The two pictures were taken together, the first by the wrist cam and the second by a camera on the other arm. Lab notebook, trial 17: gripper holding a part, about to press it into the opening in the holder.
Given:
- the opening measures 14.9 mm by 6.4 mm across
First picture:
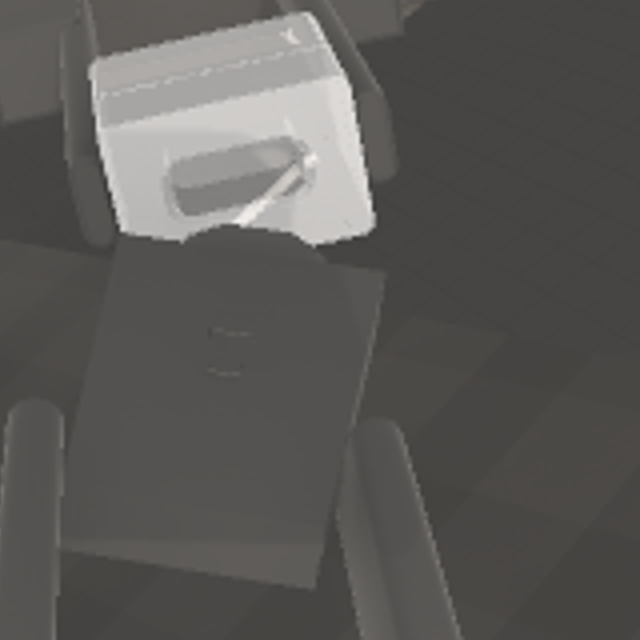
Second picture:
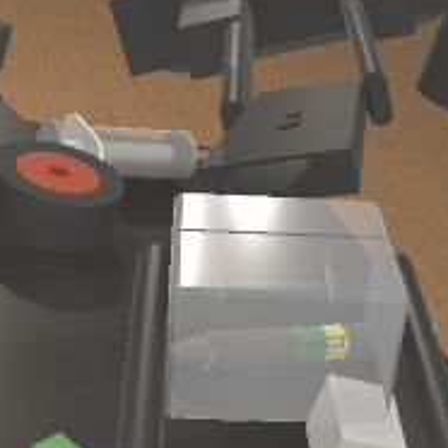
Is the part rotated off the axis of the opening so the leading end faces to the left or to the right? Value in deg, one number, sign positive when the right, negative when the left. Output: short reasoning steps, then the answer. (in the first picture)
Leading end at (258, 244)
30 mm back along its center line: (219, 410)
If it were straight, that would be at (303, 392)
The difference has a component of 85.7 px to the left
At about 11.86 px/mm, that's 85.7 / 11.86 = 7.2 mm
Its rear end leans asin(7.2 / 30) = 14° that way, so its leading end points to the right
Answer: 14

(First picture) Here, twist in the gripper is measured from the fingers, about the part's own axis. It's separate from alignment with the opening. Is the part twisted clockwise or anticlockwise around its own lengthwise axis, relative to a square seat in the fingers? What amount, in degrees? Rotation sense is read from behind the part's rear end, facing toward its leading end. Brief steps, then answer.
Across its leading end, its midline runs from (215, 237) to (301, 250)
Square in the fingers, that would run from (215, 237) to (301, 250)
So it's rolled about 0°
Answer: 0°

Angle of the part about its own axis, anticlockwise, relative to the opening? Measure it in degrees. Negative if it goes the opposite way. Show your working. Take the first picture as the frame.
Across its leading end, its midline runs from (215, 237) to (301, 250)
Matched to the opening, that would run from (216, 249) to (301, 239)
So it's rolled about 17° clockwise
Answer: -17
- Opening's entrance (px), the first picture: (239, 181)
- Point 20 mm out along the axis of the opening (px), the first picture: (262, 259)
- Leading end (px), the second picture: (266, 203)
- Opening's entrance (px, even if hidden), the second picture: (272, 259)
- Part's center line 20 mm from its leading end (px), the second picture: (289, 153)
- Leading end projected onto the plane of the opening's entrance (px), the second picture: (272, 258)
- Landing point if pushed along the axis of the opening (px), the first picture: (239, 180)

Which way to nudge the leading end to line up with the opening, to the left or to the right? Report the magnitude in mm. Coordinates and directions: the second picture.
0.0 mm

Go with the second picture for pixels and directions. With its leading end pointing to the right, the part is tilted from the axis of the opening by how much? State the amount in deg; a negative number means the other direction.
-14

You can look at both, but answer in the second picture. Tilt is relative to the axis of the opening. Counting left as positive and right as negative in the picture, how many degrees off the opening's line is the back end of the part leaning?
-14°
